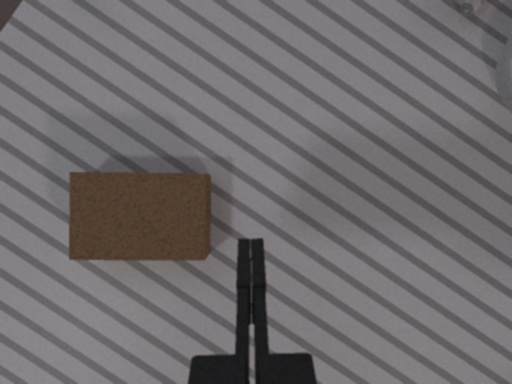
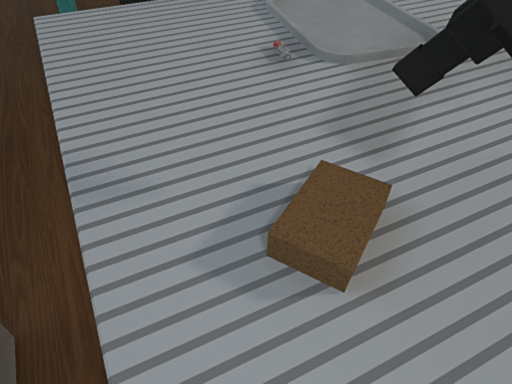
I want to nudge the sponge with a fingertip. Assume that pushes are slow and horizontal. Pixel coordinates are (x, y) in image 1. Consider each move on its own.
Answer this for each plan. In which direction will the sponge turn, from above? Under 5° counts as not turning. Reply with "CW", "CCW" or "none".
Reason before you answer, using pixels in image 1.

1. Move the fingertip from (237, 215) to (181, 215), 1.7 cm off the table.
Center of mass: (144, 214)
The line of the push goes through the center of mass.
That leaves almost no lever to turn it.
Answer: none

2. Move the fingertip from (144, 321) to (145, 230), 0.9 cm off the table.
Center of mass: (144, 214)
Looking along the push, its line passes 0.1 cm left of the center of mass.
That leaves almost no lever to turn it.
Answer: none

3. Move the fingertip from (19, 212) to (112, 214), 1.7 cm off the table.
Center of mass: (144, 214)
The line of the push goes through the center of mass.
That leaves almost no lever to turn it.
Answer: none

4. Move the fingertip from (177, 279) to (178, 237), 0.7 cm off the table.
Center of mass: (144, 214)
Looking along the push, its line passes 2.2 cm right of the center of mass.
Pushing on the right turns it counterclockwise.
Answer: CCW
